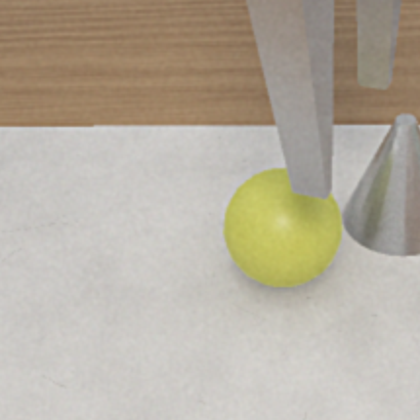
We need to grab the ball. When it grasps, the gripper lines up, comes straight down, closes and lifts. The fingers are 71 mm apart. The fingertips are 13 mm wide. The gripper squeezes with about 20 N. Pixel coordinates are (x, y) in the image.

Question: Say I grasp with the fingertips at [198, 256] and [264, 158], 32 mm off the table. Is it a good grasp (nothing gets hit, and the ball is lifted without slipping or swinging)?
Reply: No
